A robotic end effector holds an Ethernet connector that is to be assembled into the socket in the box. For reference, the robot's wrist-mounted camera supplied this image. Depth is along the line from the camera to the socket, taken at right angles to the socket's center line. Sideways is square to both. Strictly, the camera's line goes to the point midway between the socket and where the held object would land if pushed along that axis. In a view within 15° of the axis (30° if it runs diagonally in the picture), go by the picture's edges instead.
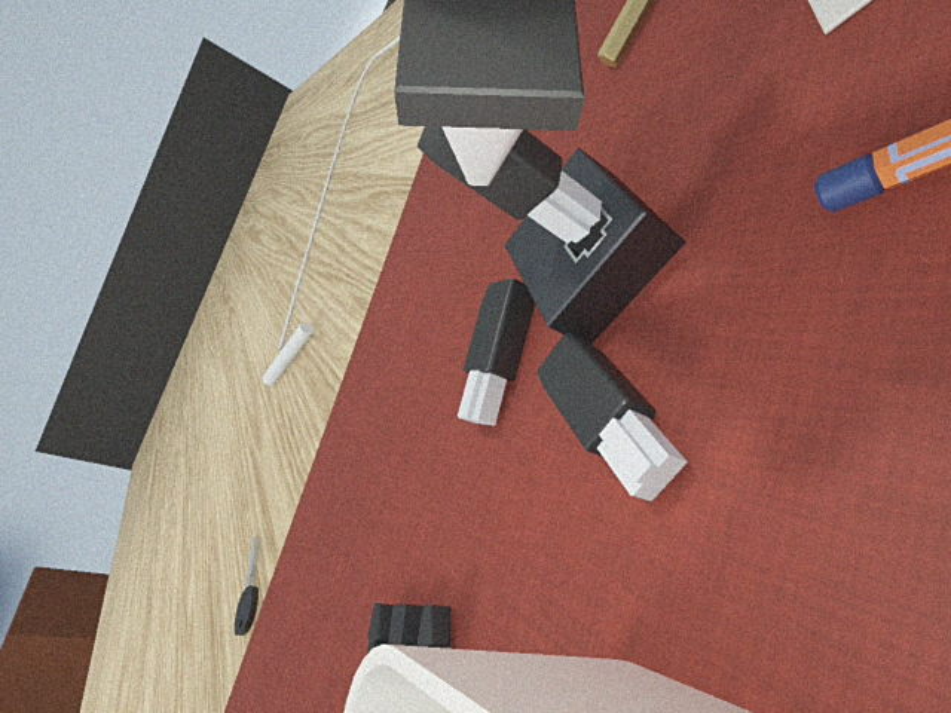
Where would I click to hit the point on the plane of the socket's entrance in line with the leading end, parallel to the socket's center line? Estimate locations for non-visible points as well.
[587, 224]
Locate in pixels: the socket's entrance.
[587, 233]
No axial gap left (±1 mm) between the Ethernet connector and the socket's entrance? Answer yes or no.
Yes
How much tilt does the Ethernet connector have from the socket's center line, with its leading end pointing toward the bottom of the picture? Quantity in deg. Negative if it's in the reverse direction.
+3
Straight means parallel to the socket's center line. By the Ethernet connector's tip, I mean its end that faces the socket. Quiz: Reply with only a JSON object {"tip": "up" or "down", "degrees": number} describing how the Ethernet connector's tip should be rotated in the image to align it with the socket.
{"tip": "up", "degrees": 3}
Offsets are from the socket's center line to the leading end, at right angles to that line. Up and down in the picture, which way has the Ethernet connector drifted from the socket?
Up
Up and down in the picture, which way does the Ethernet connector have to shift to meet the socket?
Down
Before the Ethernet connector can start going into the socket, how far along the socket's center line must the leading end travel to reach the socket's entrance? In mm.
0.9 mm
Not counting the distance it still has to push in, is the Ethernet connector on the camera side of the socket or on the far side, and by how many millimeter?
On the far side, 2.1 mm.
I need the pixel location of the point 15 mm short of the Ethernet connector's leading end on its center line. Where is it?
[540, 190]
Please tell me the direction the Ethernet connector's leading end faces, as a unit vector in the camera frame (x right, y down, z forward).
[0.81, 0.43, 0.40]
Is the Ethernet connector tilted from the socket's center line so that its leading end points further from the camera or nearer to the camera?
Nearer
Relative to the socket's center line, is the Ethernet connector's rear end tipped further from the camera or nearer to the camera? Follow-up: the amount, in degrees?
9° further
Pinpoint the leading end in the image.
[584, 223]
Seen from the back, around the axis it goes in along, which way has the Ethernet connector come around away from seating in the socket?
Clockwise
